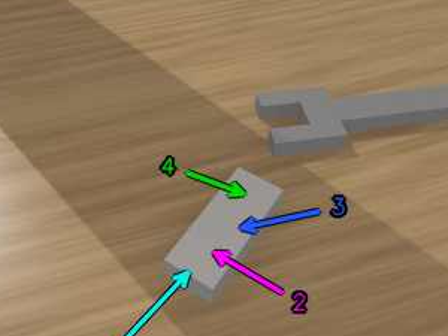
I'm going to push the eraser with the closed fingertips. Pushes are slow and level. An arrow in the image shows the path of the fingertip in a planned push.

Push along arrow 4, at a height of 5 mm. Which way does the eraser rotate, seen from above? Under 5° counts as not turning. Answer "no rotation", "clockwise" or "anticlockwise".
clockwise

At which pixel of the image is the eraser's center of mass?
[225, 230]

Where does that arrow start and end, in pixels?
From [188, 173] to [242, 193]
